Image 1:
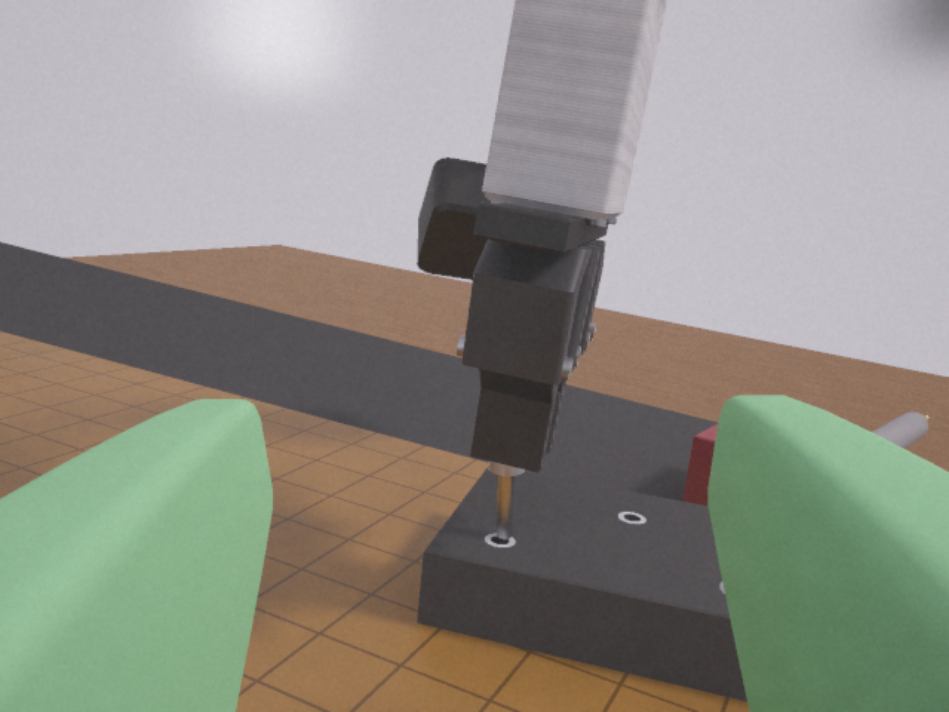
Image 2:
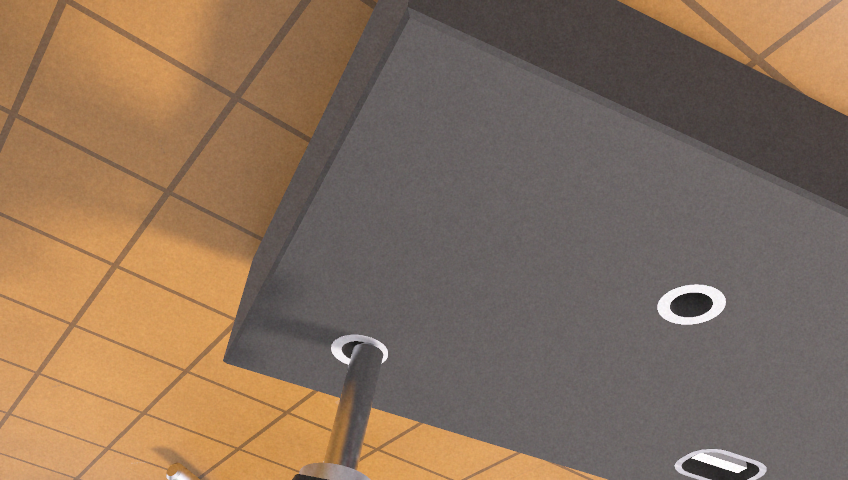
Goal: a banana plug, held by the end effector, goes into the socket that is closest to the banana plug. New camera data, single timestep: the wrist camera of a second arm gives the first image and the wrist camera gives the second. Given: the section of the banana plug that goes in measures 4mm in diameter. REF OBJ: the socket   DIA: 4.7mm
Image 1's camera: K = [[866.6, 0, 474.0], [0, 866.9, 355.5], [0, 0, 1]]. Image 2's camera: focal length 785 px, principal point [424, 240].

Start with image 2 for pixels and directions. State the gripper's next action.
Tilt the banana plug's tail end 4° to the right, pivoting on its tip. Shift the banana plug 1.2 mm to the left and 1.3 mm away from the viewer. Then guide it straight in.
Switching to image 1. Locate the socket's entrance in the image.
[500, 540]
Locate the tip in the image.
[504, 537]
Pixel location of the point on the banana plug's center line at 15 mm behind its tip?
[506, 480]
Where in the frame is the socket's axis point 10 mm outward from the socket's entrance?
[504, 502]
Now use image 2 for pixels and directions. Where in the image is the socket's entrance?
[359, 351]
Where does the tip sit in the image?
[369, 348]
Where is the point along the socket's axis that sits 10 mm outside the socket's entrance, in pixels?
[348, 419]
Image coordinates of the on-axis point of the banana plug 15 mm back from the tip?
[342, 456]
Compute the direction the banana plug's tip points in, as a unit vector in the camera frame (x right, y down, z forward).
[0.16, -0.75, 0.65]
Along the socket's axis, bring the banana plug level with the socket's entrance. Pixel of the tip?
[369, 347]
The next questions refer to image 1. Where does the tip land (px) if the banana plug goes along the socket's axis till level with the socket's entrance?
[504, 538]
